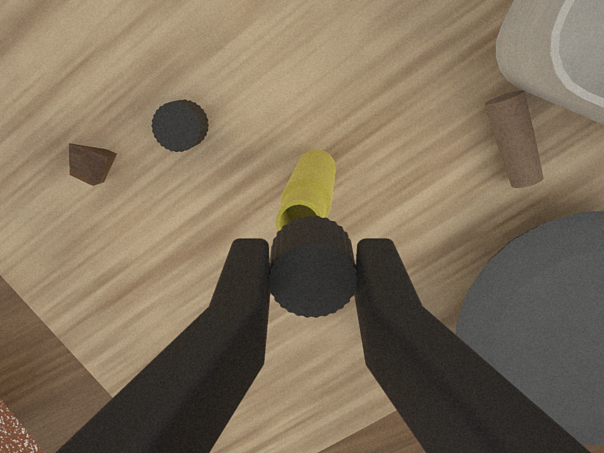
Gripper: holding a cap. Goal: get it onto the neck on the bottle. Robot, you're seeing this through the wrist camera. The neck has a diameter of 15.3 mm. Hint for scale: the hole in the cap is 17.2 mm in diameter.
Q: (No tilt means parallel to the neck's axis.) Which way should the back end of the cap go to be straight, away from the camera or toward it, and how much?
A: Toward the camera, 9 degrees.
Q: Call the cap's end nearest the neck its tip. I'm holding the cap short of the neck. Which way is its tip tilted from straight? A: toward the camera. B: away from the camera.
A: A
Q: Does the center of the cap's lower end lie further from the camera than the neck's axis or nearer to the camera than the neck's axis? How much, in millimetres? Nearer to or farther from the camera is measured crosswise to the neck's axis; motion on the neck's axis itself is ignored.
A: 0 mm
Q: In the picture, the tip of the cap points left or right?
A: left
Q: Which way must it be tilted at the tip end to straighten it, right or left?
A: right
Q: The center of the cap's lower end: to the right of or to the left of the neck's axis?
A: Right
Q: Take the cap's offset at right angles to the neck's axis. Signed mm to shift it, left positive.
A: 6 mm
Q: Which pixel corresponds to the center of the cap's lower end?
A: (311, 251)
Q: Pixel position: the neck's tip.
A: (299, 223)
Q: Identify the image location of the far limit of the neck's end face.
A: (293, 245)
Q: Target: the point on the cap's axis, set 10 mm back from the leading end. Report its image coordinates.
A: (312, 271)
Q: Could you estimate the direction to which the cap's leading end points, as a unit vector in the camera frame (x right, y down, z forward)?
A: [0.00, -0.48, 0.88]
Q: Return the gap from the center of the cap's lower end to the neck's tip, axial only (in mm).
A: 21
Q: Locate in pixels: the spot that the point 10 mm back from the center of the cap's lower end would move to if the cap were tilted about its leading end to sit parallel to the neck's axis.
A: (309, 264)
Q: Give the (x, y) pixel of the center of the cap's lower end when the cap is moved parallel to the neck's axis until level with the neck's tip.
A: (316, 228)
